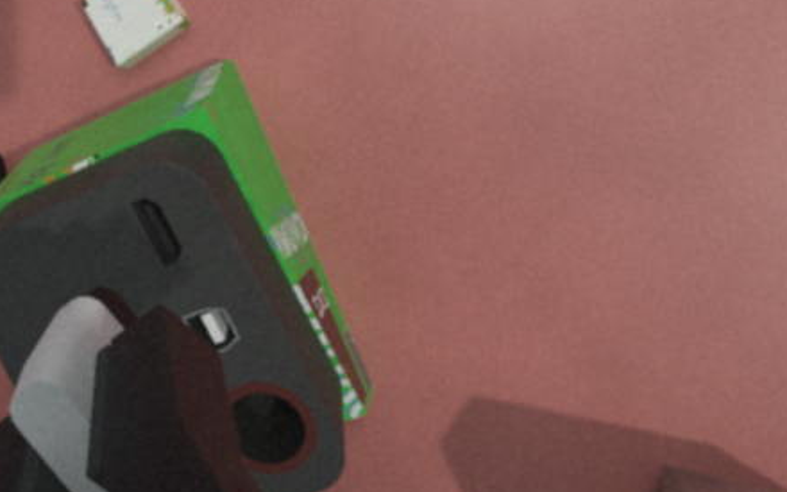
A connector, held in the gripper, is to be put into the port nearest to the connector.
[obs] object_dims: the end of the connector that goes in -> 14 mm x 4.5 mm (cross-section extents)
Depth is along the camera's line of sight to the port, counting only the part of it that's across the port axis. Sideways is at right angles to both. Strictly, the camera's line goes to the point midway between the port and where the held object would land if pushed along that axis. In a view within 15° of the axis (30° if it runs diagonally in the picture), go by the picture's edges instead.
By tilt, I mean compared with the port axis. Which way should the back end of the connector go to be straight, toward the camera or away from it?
Away from the camera, by 2°.

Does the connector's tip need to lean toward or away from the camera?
It needs to lean toward the camera.

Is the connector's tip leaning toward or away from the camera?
It's leaning away from the camera.

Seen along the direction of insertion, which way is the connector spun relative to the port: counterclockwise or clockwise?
It's spun counterclockwise.

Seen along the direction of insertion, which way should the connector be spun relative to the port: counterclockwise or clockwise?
It should be spun clockwise.

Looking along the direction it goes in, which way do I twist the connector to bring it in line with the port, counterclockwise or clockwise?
Twist it 14° clockwise.

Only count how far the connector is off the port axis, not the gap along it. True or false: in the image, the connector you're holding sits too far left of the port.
False
